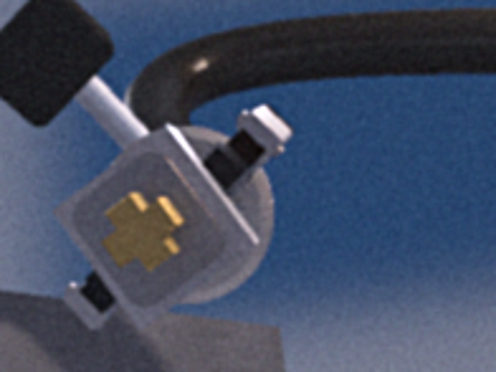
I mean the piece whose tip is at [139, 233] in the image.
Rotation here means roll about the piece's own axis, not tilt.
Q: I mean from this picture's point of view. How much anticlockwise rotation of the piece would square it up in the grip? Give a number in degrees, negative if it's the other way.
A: 8
